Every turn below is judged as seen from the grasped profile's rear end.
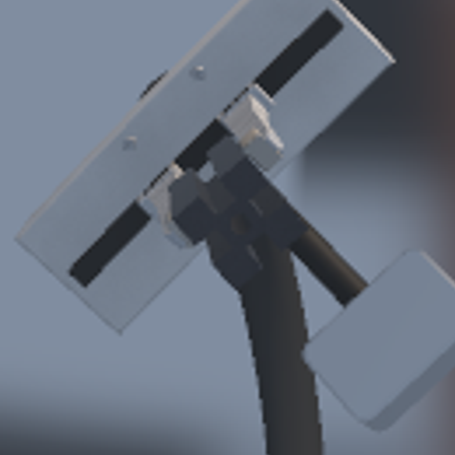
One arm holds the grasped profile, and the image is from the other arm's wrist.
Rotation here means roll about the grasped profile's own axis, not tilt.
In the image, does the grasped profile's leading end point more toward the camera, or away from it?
toward
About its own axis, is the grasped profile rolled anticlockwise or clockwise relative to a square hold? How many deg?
5° anticlockwise
